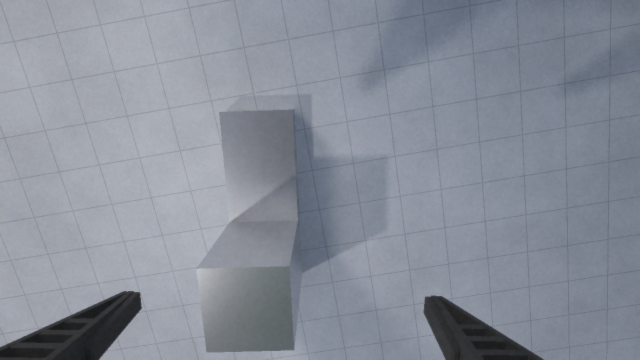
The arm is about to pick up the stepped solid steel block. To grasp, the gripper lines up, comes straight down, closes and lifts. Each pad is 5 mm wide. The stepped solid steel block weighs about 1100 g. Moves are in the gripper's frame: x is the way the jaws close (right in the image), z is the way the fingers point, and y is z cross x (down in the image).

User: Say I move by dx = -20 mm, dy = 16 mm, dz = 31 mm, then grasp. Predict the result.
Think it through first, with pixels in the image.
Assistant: Open fingertips: (132, 292) and (345, 295)
Their height above the table: 79 mm
Way in: clear.
Between the pads: nothing. They close 10 mm short of it.
Answer: The fingers miss it, and close on air.

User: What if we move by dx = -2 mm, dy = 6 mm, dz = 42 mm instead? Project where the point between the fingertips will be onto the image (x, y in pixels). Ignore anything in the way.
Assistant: (288, 257)

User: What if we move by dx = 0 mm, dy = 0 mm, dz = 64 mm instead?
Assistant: (297, 223)

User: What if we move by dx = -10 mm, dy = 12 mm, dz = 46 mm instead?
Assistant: (270, 265)

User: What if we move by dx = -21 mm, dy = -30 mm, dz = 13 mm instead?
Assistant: (217, 189)

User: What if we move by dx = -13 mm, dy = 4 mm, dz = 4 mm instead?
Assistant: (241, 306)

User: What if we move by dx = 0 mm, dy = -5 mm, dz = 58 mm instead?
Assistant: (296, 217)

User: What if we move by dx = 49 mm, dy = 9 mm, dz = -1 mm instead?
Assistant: (451, 334)
